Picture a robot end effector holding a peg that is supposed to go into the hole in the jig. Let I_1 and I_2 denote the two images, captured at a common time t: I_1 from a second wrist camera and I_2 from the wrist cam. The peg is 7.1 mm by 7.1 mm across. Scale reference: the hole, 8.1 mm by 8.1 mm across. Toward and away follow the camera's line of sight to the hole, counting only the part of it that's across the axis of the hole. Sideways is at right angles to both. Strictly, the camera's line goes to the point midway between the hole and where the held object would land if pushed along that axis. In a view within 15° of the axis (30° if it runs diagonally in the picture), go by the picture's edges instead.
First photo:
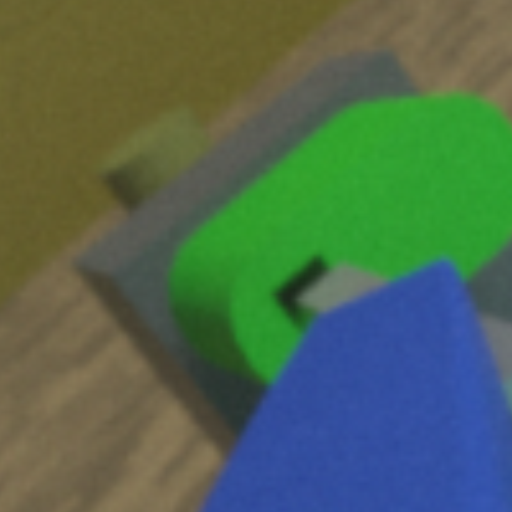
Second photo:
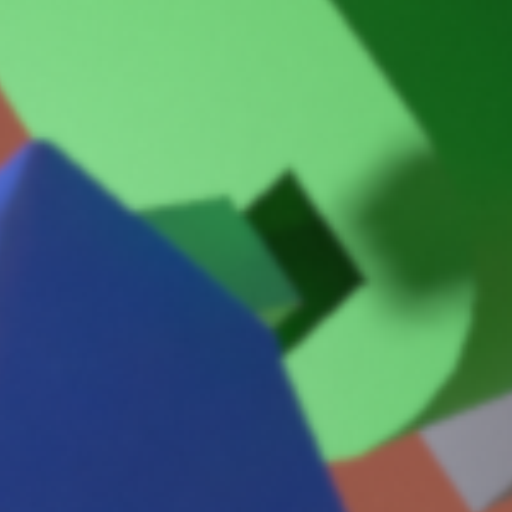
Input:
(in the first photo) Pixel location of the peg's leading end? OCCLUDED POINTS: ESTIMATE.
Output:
[334, 303]

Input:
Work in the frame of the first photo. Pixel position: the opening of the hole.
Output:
[313, 298]

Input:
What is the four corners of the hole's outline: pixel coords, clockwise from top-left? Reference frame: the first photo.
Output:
[270, 294], [318, 252], [354, 302], [308, 344]

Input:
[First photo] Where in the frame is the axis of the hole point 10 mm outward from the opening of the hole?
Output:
[348, 306]

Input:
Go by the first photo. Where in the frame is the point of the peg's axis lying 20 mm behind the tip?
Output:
[422, 341]

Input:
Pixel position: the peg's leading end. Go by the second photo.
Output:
[219, 287]

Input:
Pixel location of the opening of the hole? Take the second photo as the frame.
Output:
[283, 265]

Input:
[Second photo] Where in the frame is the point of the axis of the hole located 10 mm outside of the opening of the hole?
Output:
[186, 290]

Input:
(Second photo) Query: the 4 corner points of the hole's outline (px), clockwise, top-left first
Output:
[200, 249], [289, 164], [368, 281], [276, 367]

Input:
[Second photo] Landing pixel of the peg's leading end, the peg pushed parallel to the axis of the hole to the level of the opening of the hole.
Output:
[283, 270]

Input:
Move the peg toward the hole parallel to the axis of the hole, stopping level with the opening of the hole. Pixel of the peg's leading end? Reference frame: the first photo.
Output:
[311, 298]

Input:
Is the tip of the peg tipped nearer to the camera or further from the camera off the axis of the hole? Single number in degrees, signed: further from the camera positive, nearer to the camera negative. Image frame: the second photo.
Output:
+7

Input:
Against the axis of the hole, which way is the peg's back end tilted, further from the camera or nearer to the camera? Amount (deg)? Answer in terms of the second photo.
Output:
7° nearer

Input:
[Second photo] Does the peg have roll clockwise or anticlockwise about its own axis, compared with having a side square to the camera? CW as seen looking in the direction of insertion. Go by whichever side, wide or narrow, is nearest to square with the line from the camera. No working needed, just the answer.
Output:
anticlockwise

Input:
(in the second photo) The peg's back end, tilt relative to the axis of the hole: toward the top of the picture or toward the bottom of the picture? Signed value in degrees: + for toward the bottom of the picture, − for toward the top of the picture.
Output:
-1

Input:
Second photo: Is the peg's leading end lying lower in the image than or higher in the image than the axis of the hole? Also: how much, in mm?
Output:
0 mm

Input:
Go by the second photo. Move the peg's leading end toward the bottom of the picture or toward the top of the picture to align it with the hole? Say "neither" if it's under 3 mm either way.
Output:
neither

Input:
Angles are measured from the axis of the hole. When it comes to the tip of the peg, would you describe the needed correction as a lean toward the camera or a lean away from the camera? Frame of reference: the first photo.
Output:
Away

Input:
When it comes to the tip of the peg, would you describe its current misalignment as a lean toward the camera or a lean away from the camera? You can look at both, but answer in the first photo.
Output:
Toward
